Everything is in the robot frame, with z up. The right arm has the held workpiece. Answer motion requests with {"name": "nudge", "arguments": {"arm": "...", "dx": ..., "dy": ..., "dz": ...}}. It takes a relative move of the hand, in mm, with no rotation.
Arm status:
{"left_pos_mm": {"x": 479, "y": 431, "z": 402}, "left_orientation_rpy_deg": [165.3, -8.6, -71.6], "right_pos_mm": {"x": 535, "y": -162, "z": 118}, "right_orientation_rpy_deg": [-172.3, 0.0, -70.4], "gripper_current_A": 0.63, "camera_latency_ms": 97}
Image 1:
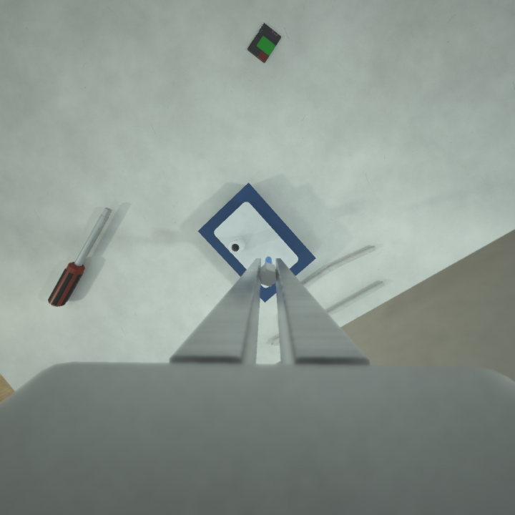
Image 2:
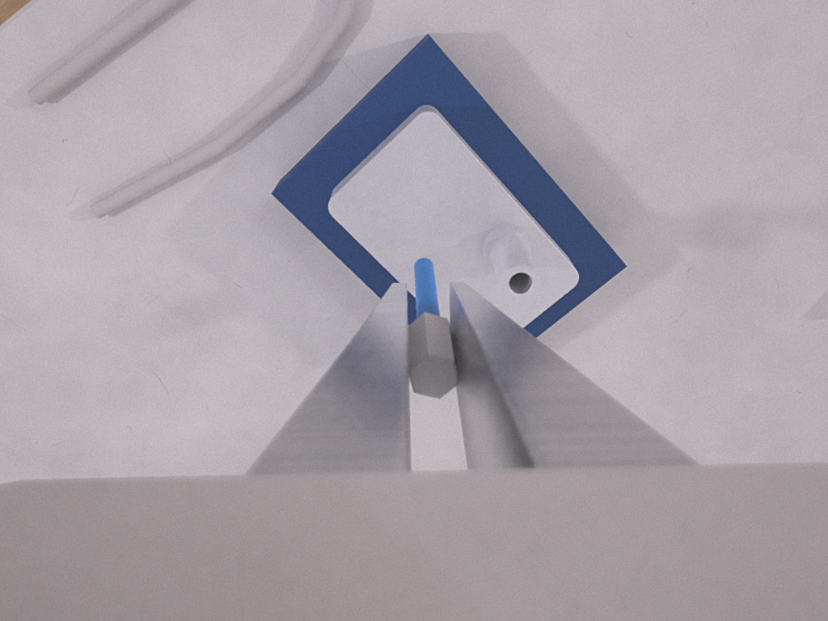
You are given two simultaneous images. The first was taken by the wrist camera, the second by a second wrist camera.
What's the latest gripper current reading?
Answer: 0.63 A
